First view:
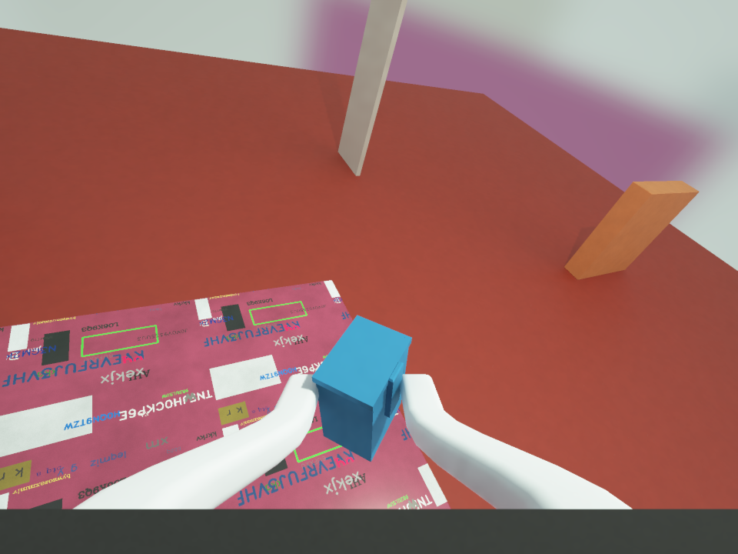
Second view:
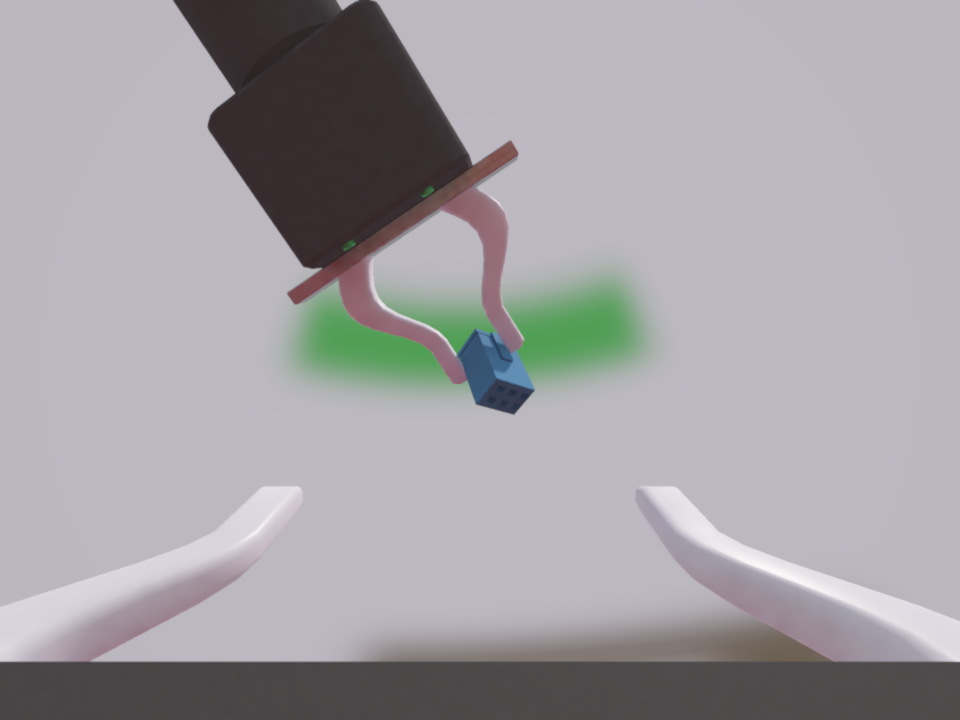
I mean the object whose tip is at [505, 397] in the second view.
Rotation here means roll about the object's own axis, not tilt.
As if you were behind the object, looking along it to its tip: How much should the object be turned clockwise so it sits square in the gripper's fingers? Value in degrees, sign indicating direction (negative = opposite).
-28

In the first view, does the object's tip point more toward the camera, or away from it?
Away
